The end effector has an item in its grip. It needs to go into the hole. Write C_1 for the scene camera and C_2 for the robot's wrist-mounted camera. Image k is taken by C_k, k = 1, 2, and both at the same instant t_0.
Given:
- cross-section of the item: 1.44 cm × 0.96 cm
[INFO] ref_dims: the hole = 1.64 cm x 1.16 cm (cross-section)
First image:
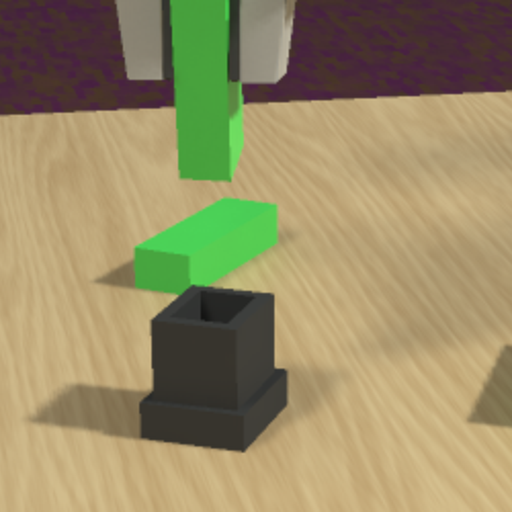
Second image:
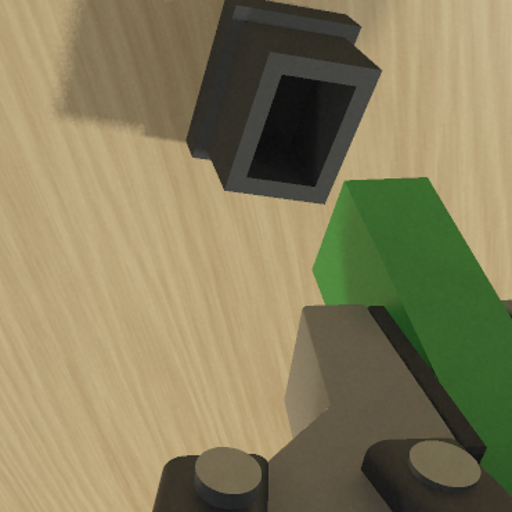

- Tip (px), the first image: (211, 162)
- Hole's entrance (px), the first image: (213, 306)
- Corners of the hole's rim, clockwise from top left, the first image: (169, 317), (200, 290), (256, 296), (227, 323)
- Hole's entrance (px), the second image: (299, 133)
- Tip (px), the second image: (366, 226)
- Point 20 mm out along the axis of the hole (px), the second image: (343, 195)
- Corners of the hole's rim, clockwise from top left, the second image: (281, 74), (356, 86), (315, 187), (246, 177)
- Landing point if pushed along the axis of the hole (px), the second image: (300, 133)
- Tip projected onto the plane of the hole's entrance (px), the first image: (214, 306)
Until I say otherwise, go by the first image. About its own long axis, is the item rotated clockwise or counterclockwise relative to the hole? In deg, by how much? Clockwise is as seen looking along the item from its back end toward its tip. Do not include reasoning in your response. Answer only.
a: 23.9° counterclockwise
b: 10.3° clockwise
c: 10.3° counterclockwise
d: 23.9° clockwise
c
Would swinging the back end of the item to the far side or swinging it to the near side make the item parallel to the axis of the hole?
Far side
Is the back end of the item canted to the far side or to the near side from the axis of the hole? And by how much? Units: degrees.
Near side, 12.0°
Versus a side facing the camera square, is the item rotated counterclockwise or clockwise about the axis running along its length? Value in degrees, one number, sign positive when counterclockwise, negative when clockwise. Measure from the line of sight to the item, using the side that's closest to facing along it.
-10.8
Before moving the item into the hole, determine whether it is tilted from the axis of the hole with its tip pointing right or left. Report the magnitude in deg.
Right, 1.1°
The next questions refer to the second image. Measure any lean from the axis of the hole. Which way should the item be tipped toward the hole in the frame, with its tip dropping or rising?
dropping
